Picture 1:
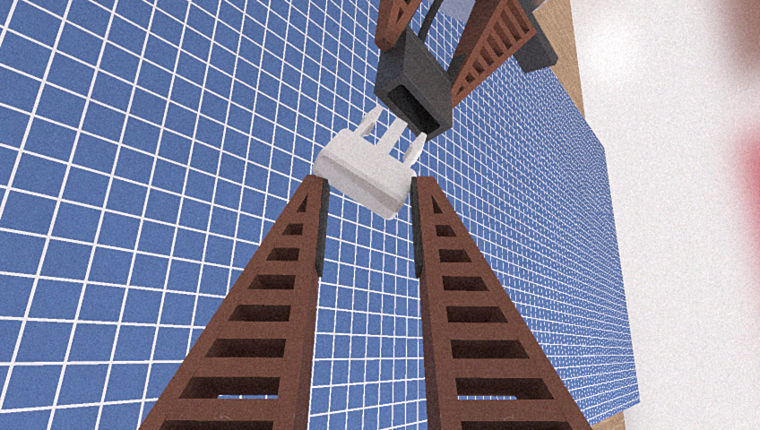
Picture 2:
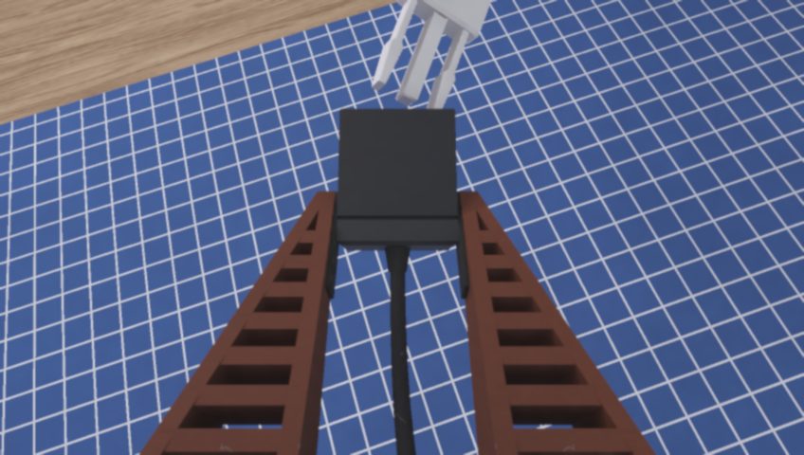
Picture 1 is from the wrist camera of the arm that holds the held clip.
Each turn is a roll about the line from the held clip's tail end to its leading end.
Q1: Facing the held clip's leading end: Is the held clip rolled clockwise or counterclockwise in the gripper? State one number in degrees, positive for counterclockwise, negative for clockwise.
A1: 26
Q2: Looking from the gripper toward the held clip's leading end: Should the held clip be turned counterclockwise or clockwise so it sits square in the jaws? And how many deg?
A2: Counterclockwise, 26°
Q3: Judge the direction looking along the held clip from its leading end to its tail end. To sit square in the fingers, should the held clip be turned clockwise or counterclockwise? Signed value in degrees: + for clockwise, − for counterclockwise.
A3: 26
